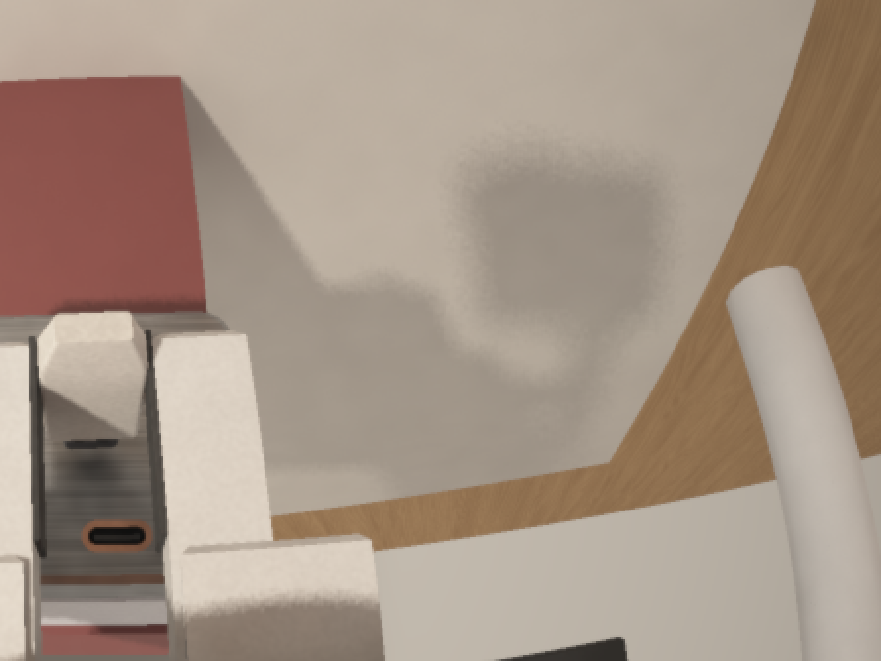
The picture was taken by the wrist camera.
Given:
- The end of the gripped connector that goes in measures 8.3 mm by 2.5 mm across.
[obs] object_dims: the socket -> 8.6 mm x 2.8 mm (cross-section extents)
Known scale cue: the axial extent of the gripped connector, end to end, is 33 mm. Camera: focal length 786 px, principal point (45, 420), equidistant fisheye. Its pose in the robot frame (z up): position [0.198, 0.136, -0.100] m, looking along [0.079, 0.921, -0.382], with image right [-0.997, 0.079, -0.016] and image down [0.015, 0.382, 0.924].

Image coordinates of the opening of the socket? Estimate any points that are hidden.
(117, 535)
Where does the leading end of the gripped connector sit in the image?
(90, 441)
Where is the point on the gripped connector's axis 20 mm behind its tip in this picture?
(92, 381)
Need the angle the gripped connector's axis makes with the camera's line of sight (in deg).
22°
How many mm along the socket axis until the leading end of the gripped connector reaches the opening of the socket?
Hard to tell when looking along the axis: roughly 0 to 8 mm. A look from the side would help.
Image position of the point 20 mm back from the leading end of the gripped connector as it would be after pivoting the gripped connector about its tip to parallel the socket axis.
(86, 384)
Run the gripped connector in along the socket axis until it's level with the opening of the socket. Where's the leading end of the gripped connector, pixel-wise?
(91, 448)
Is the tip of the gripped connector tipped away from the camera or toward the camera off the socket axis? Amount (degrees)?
Toward, 1°
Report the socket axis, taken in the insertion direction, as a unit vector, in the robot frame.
[0.00, 1.00, 0.00]
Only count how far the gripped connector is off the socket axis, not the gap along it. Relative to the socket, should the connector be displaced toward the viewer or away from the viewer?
Toward the viewer
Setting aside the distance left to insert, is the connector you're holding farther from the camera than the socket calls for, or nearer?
Farther
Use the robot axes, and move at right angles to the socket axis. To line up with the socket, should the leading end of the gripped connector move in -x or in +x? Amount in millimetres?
-x, 3.8 mm
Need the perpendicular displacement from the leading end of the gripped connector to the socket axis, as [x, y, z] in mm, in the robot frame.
[-3.8, 0.0, 13.8]
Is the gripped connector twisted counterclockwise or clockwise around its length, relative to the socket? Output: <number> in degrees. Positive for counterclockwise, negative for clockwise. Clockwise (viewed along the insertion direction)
2
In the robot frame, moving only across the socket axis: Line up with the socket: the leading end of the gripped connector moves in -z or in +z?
+z
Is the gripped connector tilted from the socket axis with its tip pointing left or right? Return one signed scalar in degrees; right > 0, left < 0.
-2
